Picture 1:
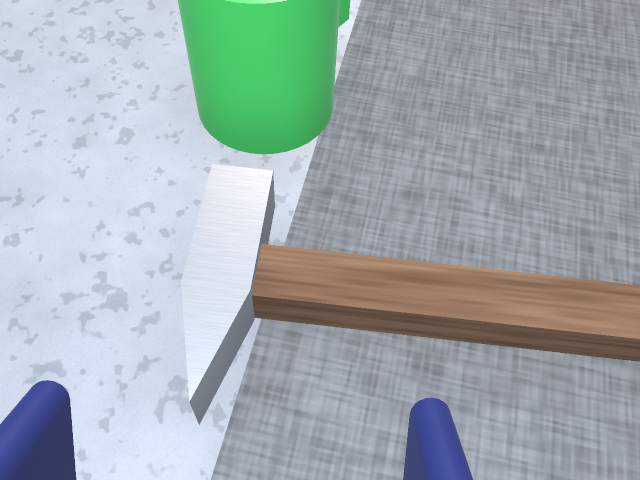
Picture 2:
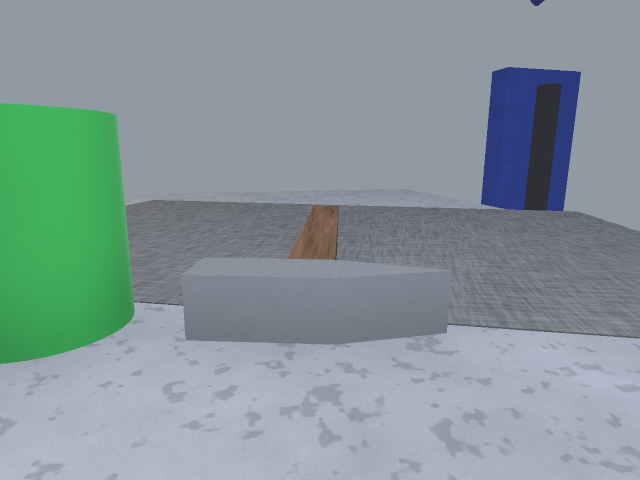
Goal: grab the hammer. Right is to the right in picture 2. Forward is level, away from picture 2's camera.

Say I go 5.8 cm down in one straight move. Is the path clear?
Yes.
